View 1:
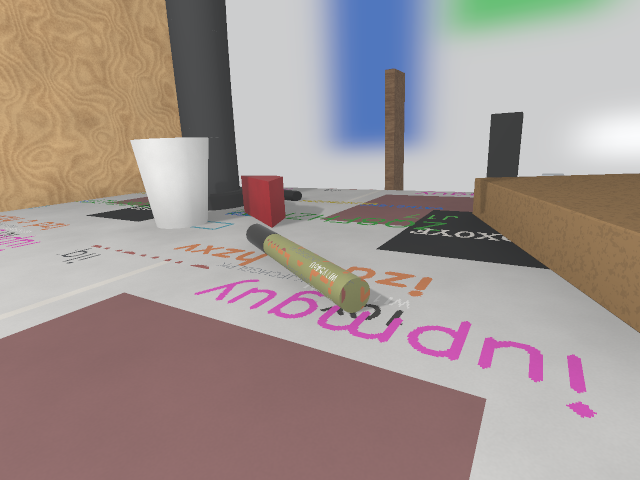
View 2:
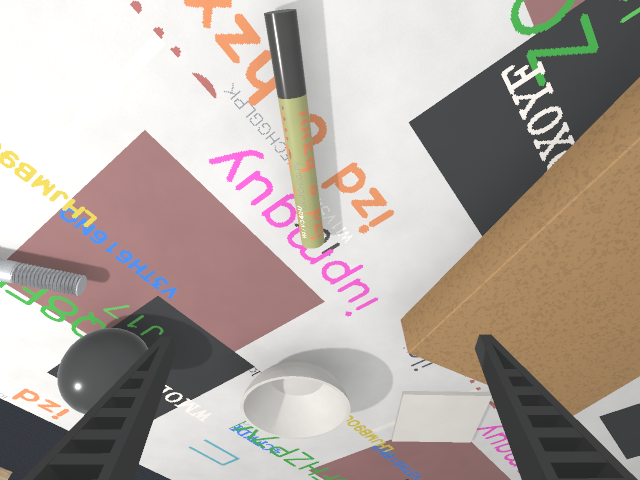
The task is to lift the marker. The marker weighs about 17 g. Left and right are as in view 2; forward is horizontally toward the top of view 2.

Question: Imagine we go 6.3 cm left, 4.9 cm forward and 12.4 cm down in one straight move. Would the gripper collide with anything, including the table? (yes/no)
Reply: no
